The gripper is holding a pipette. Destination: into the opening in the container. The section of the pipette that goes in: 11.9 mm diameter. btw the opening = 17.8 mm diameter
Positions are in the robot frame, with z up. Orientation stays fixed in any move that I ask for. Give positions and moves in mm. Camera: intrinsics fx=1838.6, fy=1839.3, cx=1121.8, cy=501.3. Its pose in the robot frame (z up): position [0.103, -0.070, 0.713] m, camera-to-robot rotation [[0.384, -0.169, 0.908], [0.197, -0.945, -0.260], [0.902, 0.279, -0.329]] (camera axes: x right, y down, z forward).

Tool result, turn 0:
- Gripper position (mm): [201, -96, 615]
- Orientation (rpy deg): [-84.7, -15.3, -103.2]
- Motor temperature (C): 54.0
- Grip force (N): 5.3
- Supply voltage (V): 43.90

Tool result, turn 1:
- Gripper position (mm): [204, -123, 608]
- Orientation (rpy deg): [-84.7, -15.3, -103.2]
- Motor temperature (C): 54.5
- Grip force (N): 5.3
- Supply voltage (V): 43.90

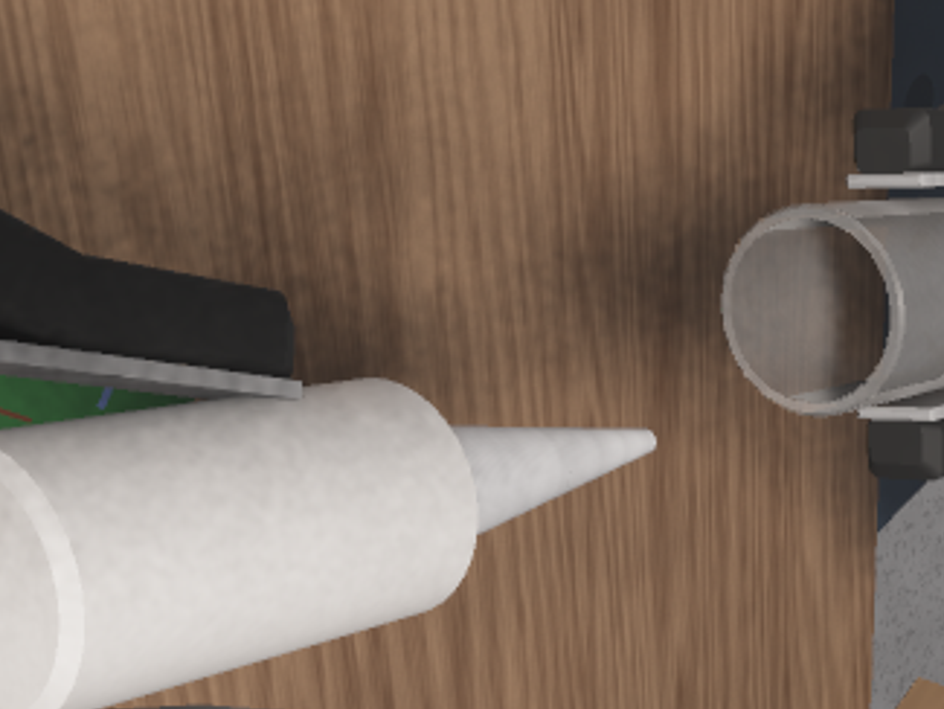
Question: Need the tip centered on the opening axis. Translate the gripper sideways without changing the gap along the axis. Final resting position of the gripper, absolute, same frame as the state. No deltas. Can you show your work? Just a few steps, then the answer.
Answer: Now at [204, -123, 608]
Move by [0, 16, 14]
x: 204 + 0 = 204
y: -123 + 16 = -107
z: 608 + 14 = 622
So: [204, -107, 622]

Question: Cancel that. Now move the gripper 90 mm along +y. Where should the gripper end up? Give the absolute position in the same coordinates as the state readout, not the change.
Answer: [204, -33, 608]
